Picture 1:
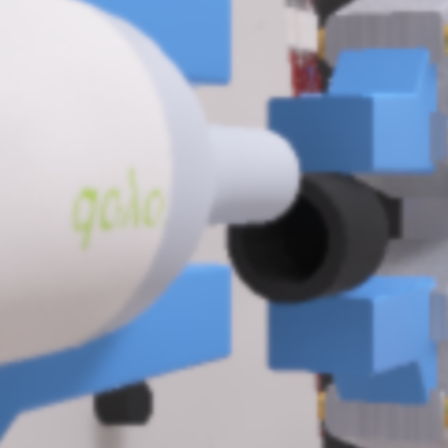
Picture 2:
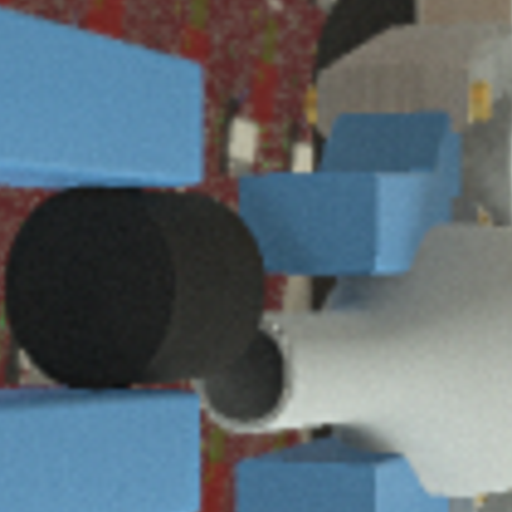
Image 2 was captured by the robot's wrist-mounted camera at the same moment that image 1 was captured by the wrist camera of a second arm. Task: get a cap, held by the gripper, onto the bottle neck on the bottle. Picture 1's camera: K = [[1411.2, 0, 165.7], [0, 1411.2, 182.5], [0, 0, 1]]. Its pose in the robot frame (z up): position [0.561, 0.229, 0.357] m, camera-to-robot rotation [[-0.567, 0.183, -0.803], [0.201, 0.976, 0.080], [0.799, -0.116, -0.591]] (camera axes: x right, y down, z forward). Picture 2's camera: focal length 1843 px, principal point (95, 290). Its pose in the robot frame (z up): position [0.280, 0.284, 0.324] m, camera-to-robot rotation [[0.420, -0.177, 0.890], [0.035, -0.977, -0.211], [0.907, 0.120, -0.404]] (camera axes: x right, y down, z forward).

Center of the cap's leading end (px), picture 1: (284, 238)
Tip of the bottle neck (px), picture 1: (256, 175)
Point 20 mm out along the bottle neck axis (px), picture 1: (320, 176)
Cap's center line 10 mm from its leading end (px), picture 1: (315, 234)
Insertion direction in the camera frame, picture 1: [-0.45, 0.00, -0.89]
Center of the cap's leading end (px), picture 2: (184, 286)
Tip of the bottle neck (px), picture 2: (242, 372)
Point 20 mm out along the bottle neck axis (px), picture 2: (118, 380)
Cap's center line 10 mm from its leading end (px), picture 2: (120, 287)
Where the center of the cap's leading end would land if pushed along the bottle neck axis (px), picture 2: (238, 287)
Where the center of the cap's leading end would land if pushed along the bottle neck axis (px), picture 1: (253, 241)
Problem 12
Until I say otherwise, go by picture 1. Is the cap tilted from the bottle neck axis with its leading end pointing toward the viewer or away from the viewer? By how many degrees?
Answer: 1° away
